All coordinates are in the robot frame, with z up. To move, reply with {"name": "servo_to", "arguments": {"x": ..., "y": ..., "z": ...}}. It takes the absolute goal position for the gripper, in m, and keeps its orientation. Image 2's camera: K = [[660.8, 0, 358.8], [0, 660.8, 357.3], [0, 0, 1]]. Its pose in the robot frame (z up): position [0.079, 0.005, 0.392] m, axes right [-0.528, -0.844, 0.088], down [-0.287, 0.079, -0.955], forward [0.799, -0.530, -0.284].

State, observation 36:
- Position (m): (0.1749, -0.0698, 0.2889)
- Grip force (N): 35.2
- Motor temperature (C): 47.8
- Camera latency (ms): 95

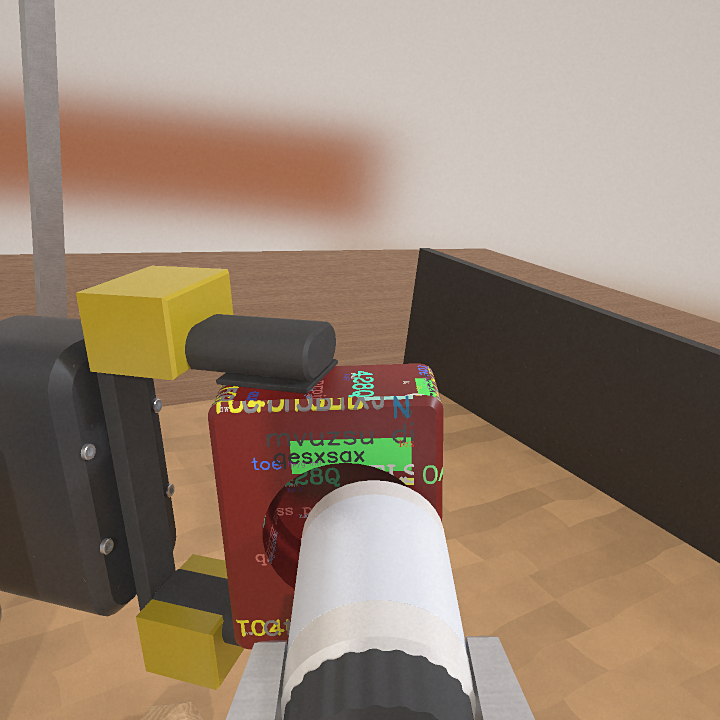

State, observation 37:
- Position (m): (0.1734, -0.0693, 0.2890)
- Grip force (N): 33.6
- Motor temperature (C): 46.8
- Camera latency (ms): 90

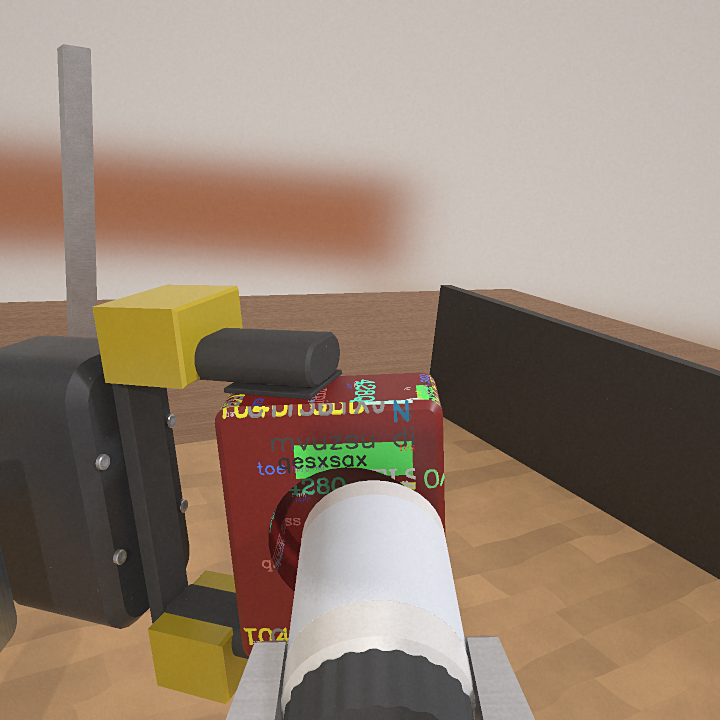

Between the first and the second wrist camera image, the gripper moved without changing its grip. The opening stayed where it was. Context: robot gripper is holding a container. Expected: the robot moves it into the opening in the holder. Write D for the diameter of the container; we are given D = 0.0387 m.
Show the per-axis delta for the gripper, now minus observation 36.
(-0.0015, 0.0005, 0.0001)
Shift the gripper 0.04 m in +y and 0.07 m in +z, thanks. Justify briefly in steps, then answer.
Now at (0.1734, -0.0693, 0.2890)
Move by (0.0000, 0.0400, 0.0700)
x: 0.1734 + 0.0000 = 0.1734
y: -0.0693 + 0.0400 = -0.0293
z: 0.2890 + 0.0700 = 0.3590
Answer: {"name": "servo_to", "arguments": {"x": 0.1734, "y": -0.0293, "z": 0.3590}}
